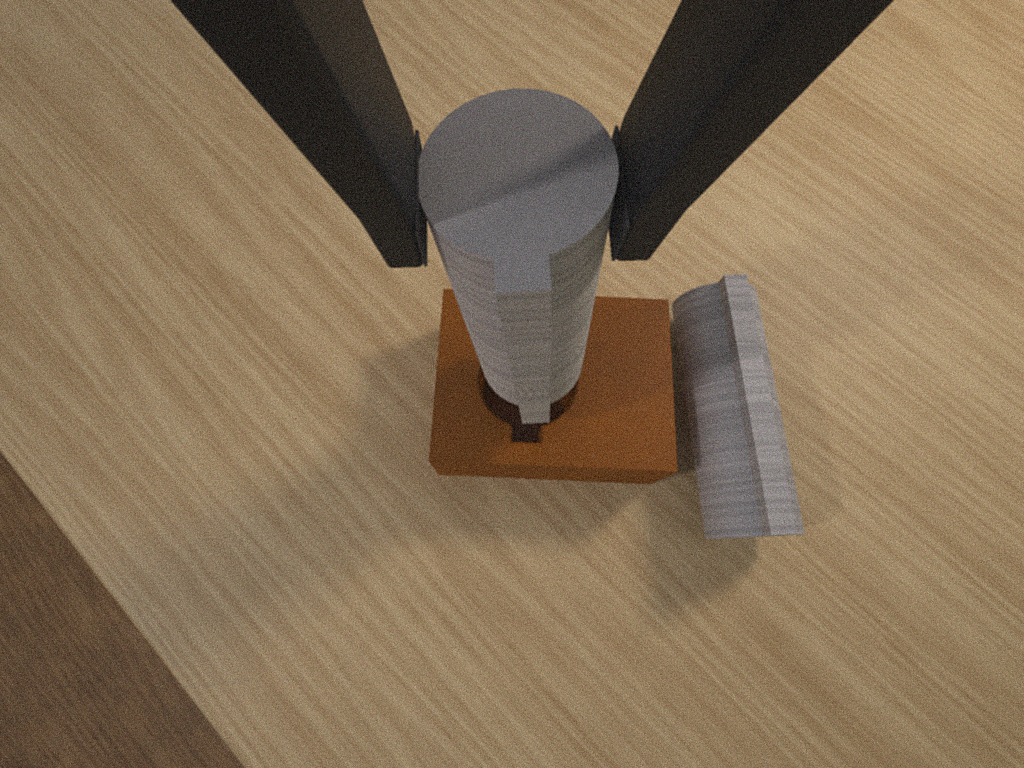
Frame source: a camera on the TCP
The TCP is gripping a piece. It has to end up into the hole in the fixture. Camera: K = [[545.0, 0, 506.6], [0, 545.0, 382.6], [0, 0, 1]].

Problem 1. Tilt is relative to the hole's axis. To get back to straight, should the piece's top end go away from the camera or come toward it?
Away
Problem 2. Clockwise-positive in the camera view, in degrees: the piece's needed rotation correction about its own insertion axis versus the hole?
5°
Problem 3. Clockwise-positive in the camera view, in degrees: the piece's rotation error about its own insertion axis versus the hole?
-5°
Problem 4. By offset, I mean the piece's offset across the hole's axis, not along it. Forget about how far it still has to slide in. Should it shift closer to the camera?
Yes
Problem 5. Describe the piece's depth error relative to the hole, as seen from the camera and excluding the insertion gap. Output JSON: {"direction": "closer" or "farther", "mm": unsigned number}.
{"direction": "farther", "mm": 2.2}
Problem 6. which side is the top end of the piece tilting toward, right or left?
left
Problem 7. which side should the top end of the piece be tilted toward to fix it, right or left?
right
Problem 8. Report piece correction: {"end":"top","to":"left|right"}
{"end":"top","to":"right"}
